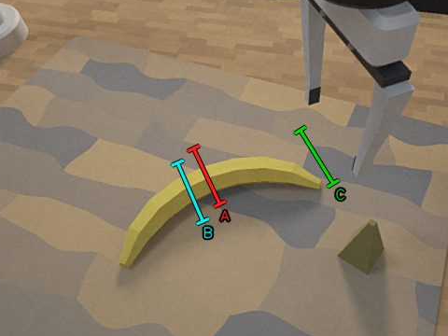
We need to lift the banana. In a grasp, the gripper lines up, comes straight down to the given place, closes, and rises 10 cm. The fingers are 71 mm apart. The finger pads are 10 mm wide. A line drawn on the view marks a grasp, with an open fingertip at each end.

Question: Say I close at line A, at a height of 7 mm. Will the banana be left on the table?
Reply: No.
